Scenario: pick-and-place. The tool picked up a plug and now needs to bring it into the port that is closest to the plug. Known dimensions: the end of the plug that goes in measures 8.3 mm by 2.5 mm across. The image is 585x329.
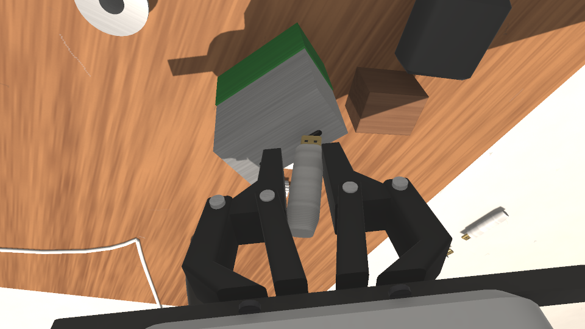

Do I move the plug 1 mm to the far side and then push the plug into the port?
No. Tilt the plug's tail end 14.8° right and 5.2° to the near side, pivoting on its tip. Twist it 28.7° counterclockwise, as seen from its tail end. Then make that move, and guide it straight in.
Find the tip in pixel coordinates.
[311, 137]
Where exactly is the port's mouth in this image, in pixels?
[312, 136]
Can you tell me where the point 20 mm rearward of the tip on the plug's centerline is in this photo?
[307, 176]
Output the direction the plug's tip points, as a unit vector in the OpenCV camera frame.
[0.12, -0.78, 0.61]
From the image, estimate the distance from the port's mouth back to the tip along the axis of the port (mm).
1
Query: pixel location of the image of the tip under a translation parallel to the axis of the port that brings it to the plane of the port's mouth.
[311, 135]
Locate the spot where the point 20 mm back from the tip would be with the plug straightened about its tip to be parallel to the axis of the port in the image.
[319, 171]
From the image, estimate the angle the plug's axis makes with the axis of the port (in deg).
15.6
